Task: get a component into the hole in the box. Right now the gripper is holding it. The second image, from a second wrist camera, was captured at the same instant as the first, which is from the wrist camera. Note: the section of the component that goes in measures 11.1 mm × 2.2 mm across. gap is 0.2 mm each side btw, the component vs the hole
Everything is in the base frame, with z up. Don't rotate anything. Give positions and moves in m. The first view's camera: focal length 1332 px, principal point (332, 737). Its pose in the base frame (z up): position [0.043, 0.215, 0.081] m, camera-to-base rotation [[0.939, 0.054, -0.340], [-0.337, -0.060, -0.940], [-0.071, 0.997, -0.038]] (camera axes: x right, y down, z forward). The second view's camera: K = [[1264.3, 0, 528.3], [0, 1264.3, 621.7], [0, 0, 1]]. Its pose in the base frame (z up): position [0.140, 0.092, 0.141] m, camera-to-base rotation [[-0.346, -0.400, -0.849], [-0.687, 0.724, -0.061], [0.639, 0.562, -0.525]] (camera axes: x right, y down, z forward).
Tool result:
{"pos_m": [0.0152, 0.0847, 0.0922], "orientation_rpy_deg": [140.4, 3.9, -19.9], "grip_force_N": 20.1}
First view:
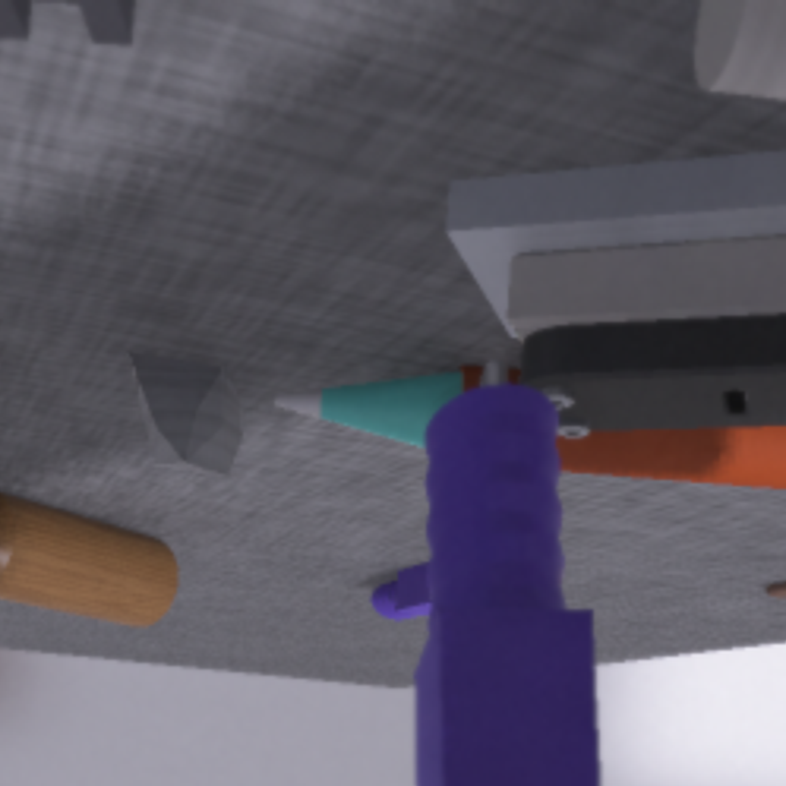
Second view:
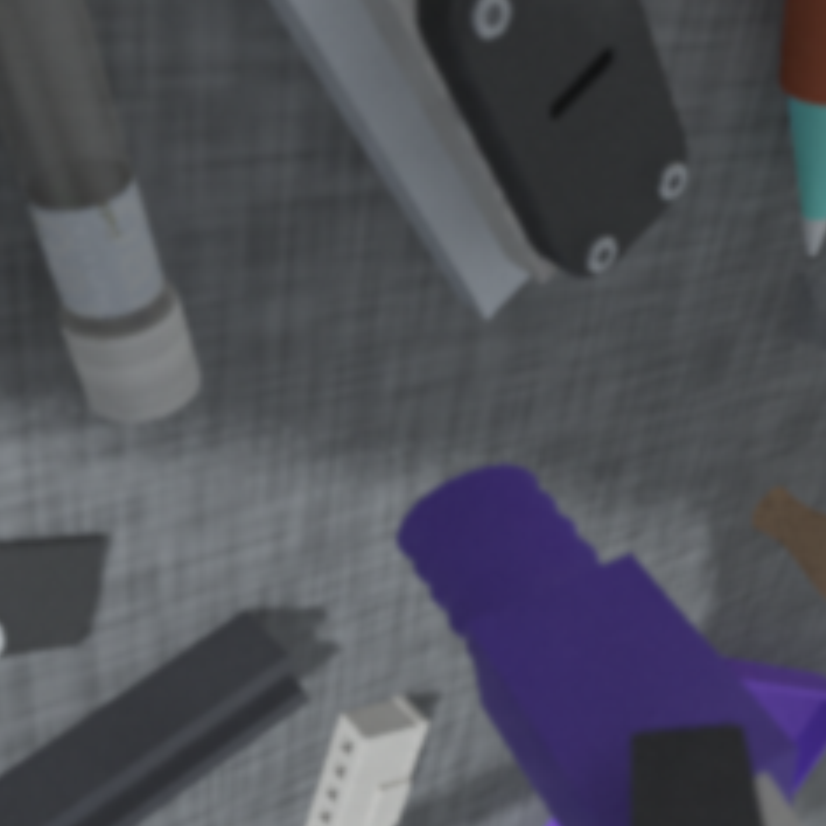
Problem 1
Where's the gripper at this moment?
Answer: [0.0152, 0.0847, 0.0922]
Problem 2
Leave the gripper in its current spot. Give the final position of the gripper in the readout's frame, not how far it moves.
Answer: [0.0152, 0.0847, 0.0922]
